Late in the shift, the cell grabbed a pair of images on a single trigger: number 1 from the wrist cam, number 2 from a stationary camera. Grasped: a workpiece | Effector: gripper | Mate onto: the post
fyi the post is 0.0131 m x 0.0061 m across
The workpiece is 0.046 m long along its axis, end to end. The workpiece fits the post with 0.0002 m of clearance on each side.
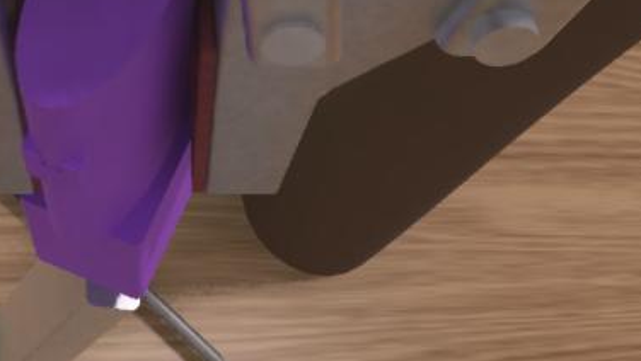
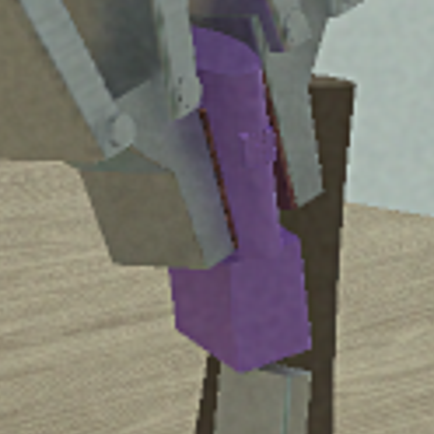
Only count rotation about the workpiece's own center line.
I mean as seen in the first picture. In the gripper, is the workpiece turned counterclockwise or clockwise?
clockwise

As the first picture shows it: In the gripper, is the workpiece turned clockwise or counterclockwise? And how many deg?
24 degrees clockwise
